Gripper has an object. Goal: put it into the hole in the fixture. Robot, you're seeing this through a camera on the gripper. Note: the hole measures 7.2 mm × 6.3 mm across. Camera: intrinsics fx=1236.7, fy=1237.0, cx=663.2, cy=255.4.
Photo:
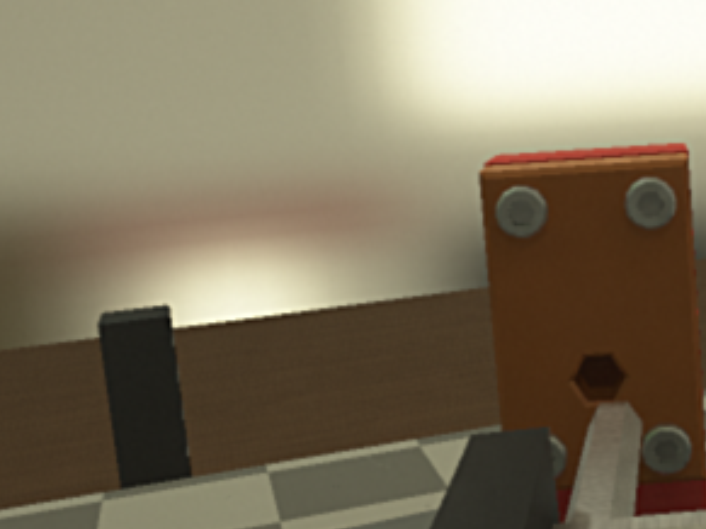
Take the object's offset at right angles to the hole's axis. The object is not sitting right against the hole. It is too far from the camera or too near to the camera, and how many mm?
Too far from the camera, by 1.2 mm.
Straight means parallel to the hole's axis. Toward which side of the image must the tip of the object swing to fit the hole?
Left
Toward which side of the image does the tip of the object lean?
Right
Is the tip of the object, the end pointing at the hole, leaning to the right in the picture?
Yes
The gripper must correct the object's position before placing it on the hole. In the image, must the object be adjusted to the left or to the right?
To the left
